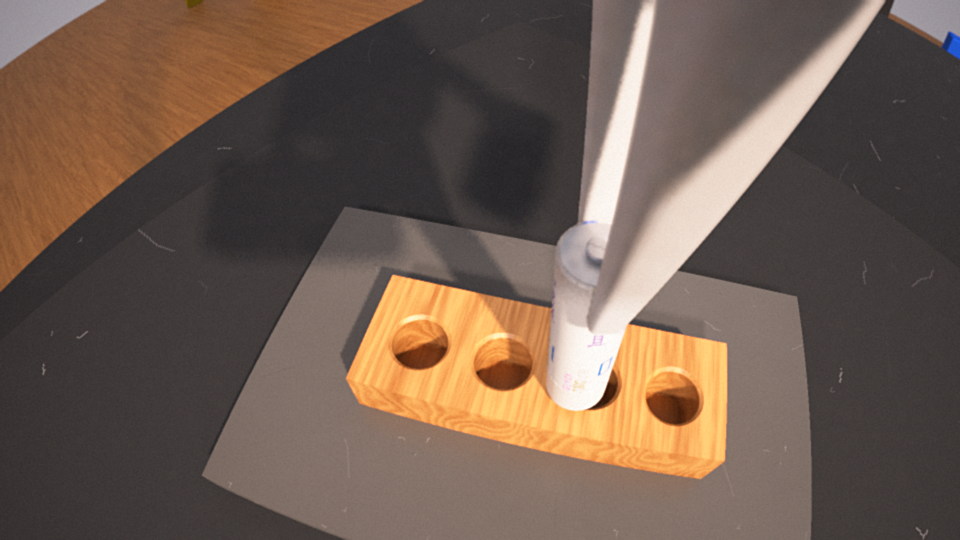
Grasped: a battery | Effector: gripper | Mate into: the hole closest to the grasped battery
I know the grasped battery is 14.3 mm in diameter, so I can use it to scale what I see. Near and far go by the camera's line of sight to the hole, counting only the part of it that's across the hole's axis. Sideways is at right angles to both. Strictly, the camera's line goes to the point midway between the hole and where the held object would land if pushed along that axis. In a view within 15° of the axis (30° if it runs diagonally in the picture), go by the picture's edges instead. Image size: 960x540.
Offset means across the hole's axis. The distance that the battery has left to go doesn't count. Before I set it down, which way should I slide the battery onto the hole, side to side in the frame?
Right
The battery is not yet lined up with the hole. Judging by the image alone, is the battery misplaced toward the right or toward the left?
Toward the left
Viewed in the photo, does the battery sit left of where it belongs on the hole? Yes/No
Yes
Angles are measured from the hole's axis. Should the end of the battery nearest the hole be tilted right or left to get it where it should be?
left
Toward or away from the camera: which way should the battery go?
Away from the camera
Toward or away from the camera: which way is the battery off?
Toward the camera
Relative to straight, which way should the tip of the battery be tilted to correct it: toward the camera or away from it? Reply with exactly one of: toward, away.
toward
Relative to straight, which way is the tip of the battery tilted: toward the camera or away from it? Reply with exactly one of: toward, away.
away
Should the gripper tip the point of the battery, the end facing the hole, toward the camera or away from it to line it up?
Toward the camera
